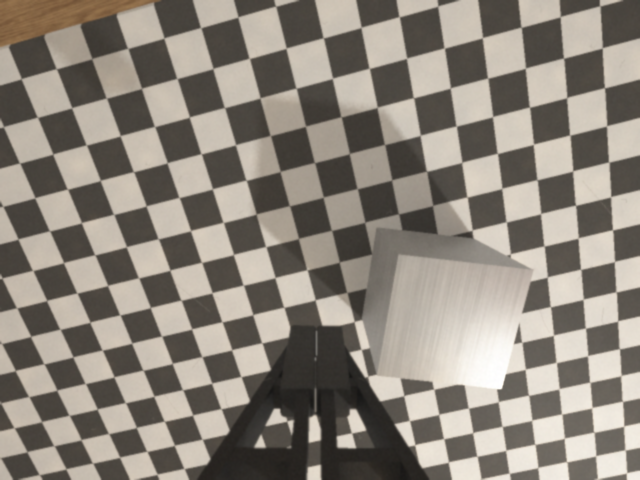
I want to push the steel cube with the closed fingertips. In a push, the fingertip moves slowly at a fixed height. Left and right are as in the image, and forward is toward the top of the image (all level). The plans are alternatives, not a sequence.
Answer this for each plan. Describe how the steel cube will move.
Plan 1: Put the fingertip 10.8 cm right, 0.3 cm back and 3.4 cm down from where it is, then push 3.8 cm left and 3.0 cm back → It slides, and turns clockwise by about 25° (seen from above).
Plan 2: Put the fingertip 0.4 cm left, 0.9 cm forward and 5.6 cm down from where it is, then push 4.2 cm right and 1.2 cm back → It slides along with almost no turn.
